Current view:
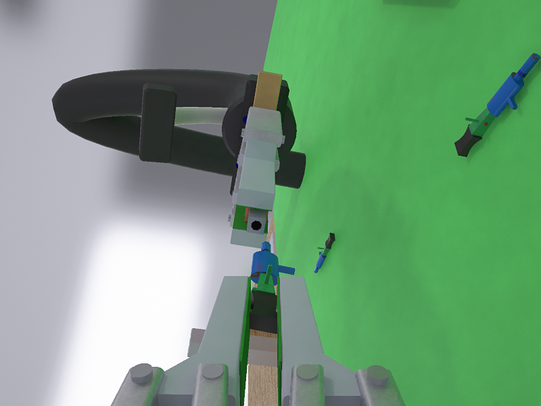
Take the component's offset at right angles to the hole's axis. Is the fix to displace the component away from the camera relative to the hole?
No
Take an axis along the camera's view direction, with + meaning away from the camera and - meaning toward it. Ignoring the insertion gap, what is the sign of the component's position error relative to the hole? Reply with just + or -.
+
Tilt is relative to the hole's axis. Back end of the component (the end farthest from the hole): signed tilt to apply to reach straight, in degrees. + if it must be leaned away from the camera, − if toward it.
3°
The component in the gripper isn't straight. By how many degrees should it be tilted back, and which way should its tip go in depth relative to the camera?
3°, tip toward the camera
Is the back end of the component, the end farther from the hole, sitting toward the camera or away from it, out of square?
Toward the camera
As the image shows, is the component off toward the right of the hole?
Yes
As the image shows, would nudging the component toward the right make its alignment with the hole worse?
Yes
